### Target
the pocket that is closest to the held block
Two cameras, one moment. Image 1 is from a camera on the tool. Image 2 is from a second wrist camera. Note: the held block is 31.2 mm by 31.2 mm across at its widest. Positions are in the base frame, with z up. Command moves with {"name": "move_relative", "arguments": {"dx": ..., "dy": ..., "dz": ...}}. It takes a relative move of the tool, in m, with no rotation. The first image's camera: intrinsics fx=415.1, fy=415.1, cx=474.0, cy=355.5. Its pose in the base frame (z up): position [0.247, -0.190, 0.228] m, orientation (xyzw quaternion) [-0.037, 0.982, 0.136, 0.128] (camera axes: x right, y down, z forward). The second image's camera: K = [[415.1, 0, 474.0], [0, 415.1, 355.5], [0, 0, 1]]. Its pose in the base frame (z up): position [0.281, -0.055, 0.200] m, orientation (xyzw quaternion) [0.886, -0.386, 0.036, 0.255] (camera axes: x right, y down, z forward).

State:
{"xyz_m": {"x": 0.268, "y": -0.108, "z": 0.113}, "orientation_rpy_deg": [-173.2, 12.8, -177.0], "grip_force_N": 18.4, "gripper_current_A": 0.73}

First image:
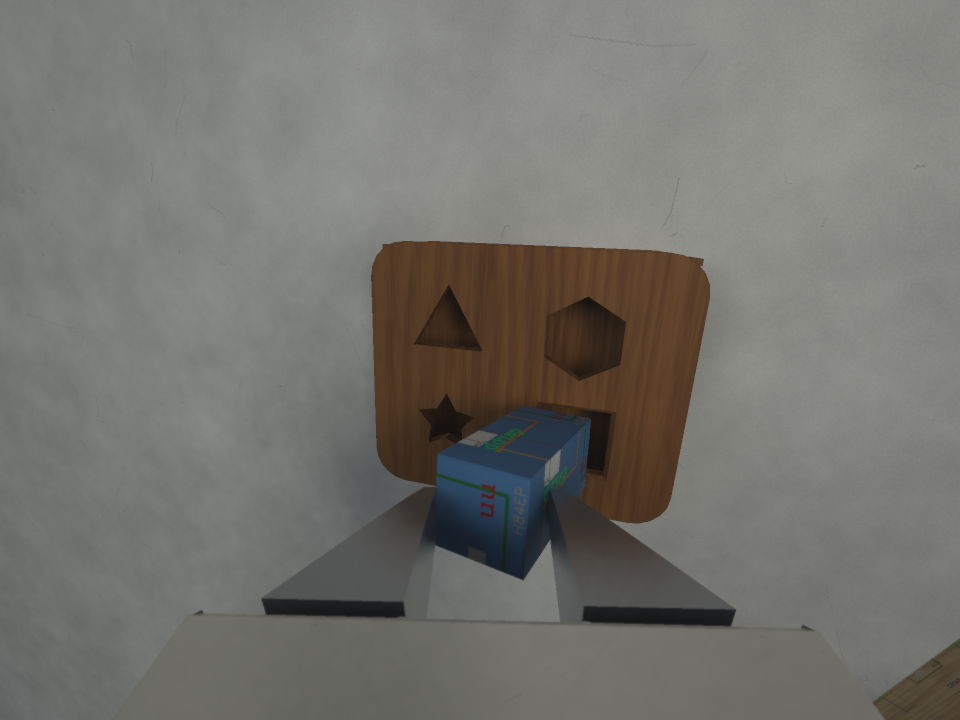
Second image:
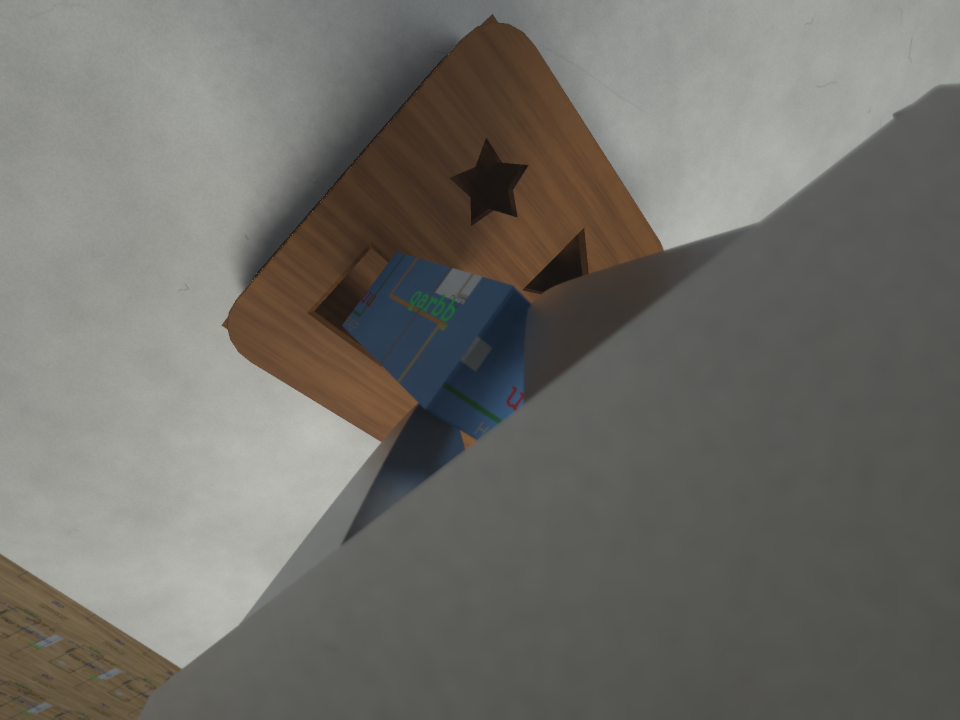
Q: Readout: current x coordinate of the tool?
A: 0.268 m
